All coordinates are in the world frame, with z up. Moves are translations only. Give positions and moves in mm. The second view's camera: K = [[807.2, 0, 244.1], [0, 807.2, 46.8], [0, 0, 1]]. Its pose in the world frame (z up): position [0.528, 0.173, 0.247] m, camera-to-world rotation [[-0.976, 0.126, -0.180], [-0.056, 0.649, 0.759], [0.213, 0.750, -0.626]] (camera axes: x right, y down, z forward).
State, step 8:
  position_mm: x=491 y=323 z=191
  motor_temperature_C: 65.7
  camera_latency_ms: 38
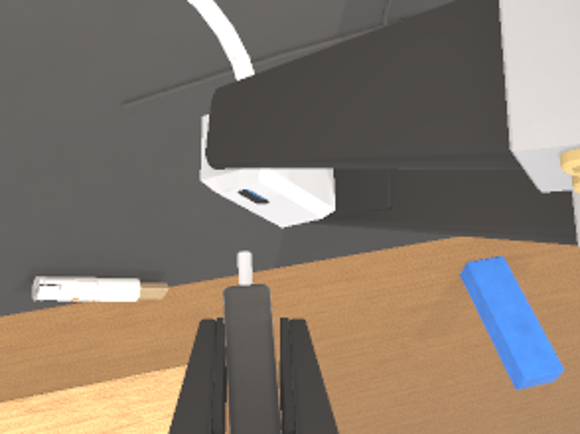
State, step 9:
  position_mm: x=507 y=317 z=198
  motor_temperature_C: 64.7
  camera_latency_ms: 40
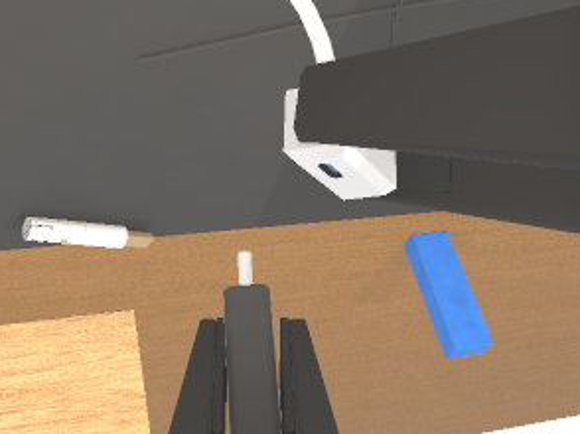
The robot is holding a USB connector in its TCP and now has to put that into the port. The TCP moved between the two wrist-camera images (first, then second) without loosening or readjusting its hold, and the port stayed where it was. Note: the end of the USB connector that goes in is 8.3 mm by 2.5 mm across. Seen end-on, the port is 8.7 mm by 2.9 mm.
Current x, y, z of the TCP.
x=507 y=317 z=198
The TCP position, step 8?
x=491 y=323 z=191
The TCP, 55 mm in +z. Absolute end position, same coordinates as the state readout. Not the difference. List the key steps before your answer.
Now at x=507 y=317 z=198
Move by x=0 y=0 z=55
x: 507 + 0 = 507
y: 317 + 0 = 317
z: 198 + 55 = 253
So: x=507 y=317 z=253
